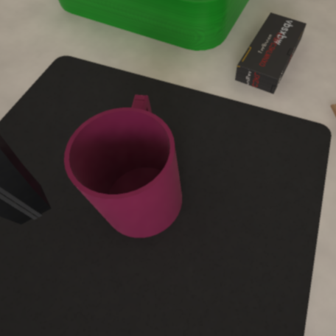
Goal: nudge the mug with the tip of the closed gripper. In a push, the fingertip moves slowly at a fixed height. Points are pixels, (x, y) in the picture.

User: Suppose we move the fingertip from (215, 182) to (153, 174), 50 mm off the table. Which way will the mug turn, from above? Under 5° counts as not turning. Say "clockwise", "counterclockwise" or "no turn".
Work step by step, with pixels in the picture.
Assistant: In the picture, it goes mostly left.
The center of mass is at (137, 176).
The push's line passes through the center of mass.
Pushing left, through the center of mass, slides it with almost no turn.
Answer: no turn
